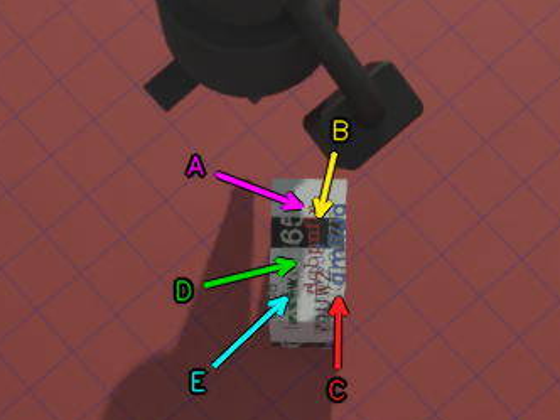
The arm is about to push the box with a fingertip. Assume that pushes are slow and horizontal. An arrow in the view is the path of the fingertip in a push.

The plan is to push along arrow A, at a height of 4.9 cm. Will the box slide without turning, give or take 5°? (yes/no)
no
